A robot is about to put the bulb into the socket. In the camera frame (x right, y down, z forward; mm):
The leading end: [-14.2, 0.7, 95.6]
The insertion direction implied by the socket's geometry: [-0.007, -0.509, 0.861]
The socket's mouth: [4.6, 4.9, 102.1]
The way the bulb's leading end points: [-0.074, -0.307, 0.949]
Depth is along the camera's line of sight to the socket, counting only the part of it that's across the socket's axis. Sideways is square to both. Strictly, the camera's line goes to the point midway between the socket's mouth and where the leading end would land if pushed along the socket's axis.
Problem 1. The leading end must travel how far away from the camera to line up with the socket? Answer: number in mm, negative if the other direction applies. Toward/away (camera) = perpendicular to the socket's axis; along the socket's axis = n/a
5.4
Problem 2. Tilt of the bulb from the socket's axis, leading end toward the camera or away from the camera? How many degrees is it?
Away, 12.9 deg
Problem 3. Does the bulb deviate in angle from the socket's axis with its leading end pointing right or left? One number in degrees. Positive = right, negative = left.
-2.8
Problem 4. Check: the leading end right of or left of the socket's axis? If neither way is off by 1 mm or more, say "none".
Left
